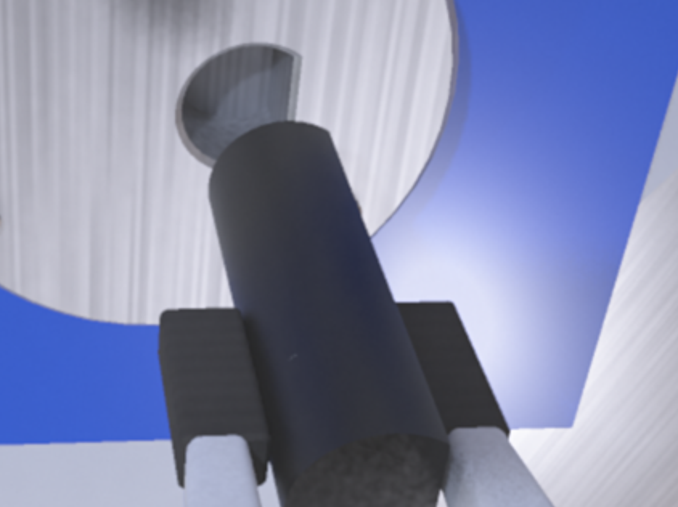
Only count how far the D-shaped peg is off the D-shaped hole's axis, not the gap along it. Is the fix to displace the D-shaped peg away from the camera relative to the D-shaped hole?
Yes

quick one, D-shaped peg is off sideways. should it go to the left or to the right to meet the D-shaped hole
to the left
